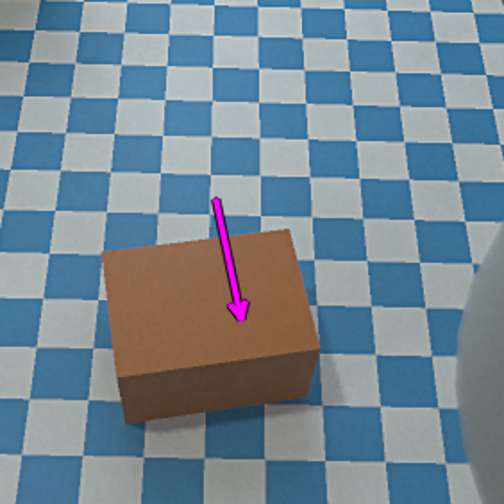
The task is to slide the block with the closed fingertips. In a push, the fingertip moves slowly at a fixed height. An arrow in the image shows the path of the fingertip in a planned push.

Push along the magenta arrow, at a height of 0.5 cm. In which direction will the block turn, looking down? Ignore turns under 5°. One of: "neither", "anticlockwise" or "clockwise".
clockwise
